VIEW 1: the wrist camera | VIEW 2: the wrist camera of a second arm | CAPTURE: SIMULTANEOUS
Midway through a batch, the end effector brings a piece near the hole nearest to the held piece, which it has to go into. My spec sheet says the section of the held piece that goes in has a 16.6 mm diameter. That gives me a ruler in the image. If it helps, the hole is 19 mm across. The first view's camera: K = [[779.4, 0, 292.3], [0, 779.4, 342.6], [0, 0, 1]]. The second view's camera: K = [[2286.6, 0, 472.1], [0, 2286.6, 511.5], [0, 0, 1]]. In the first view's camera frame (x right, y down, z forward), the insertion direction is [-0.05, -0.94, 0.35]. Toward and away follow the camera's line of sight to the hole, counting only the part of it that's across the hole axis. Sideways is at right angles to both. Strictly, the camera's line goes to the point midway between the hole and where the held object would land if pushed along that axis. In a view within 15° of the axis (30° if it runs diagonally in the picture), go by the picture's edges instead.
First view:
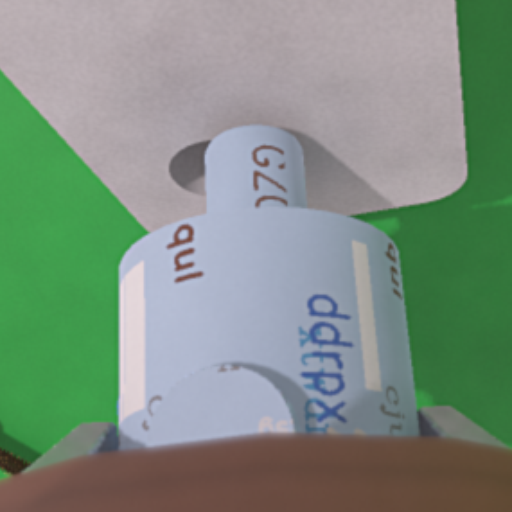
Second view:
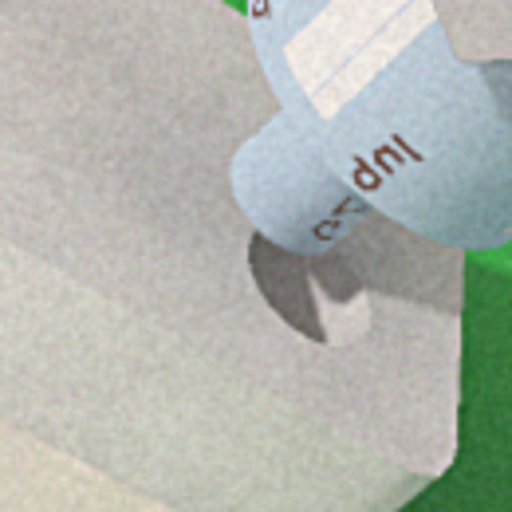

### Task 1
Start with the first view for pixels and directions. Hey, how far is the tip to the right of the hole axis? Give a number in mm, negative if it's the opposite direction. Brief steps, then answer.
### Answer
Tip at x=253, y=151, hole at x=221, y=170
Gap along the axis ≈ 2.4 mm
Pushed straight in, it lands at x=253, y=140
Its miss has a component of 32.9 px right
Scale that way ≈ 5.67 px/mm
Offset = 32.9 / 5.67 = 5.8 mm
=> 5.8
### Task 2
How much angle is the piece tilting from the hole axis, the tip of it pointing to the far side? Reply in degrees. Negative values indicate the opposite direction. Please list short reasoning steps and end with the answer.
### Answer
If it were straight, the piece would be seen about 56° from end-on
It's seen about 58° from end-on
Its back end leans 58 - 56 = 2° to the far side, so its tip points to the near side
=> -2
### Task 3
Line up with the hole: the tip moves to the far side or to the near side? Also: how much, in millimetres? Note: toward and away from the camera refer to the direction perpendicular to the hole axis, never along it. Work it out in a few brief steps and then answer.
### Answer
The first view: tip at x=253, y=151, hole at x=221, y=170
The second view: tip at x=280, y=202, hole at x=309, y=284
Let g be the gap along the axis, d the offset away from the first view's camera, and s the offset to the right in the first view
s ≈ 5.8 mm
In the first view it looks -3.0 mm out along the axis: 0.84 g + 0.54 d - 0.01 s = -3.0
In the second view it looks -9.9 mm across the axis (down is positive): 0.99 d - 0.15 s = -9.9
Solving: g = 2.4 mm, d = -9.1 mm
=> Far side, 9.1 mm
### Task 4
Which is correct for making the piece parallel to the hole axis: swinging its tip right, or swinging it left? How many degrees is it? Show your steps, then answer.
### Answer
Tip at x=253, y=151
30 mm back along its center line: x=263, y=317
If it were straight, that would be at x=260, y=314
The difference has a component of 2.3 px right
At about 6.35 px/mm, that's 2.3 / 6.35 = 0.4 mm
Its back end leans asin(0.4 / 30) = 1° that way, so its tip points left
=> Right, 1°
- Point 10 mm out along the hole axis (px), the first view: x=222, y=218
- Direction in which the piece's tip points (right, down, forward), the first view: [-0.06, -0.95, 0.31]
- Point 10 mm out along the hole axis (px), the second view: x=358, y=238
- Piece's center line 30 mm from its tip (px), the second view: x=435, y=57
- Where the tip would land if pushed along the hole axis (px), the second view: x=269, y=214
